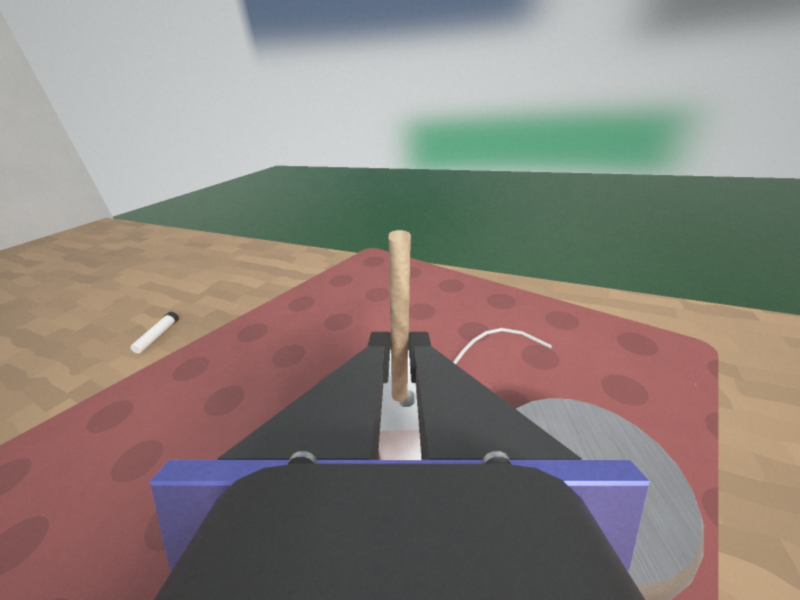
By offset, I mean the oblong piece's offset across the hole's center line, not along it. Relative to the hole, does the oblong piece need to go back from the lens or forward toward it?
Back from the lens, 3 mm.
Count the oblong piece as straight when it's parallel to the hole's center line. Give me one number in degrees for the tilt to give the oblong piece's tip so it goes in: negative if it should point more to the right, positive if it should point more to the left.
-4°
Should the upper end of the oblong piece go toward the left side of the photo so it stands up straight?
Yes
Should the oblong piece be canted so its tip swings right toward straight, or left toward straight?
Right
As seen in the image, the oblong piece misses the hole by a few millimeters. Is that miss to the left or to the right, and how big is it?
To the left, 3 mm
